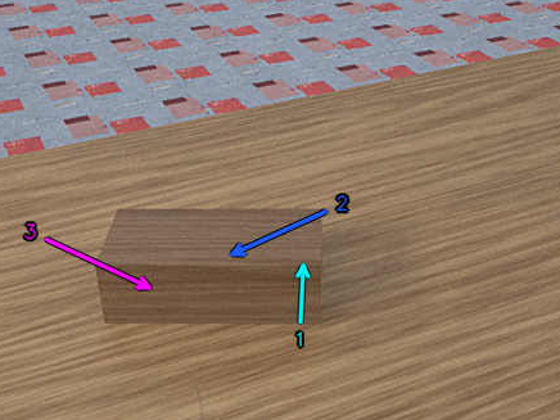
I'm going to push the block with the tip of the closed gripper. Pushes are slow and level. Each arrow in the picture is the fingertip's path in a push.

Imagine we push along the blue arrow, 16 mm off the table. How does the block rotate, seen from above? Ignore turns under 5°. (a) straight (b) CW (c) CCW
b
